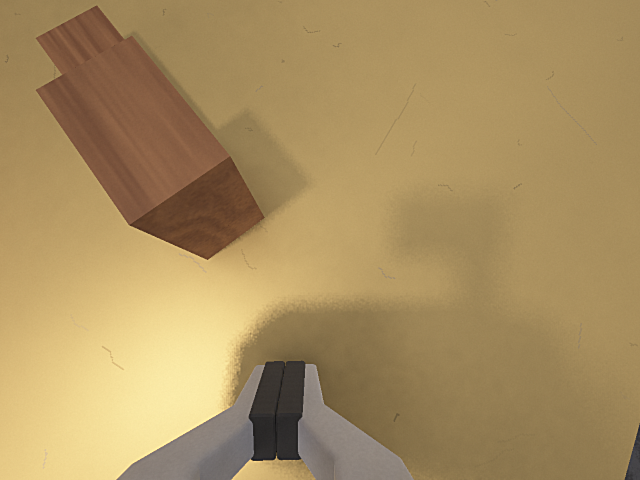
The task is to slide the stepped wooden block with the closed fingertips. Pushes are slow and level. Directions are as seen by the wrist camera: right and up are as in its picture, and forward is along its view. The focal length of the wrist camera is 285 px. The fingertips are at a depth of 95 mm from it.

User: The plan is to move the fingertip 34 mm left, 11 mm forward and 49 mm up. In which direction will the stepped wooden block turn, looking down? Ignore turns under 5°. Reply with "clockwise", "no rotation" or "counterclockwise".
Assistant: no rotation

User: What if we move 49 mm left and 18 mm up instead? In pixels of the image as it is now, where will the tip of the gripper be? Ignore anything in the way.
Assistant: (139, 323)

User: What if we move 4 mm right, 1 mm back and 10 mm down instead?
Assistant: (297, 408)
